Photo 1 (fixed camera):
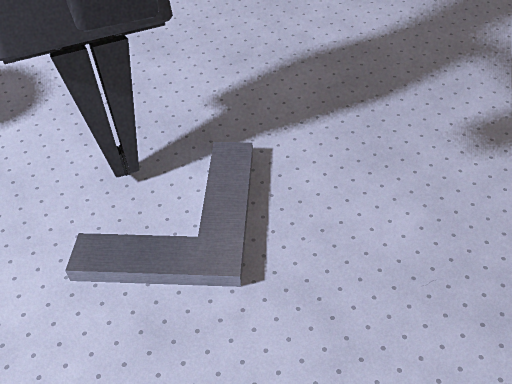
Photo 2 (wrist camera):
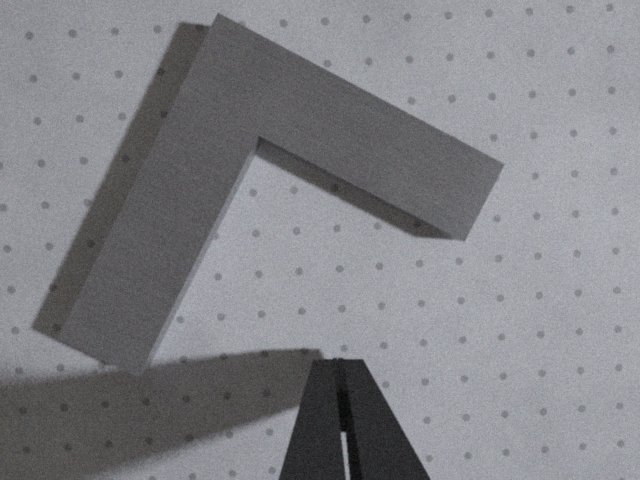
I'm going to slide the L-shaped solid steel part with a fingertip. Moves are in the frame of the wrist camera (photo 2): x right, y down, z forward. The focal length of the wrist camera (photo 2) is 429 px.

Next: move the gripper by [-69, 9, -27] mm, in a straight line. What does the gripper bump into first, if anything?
Nothing

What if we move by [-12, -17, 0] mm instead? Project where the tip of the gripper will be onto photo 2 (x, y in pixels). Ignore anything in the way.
[301, 324]
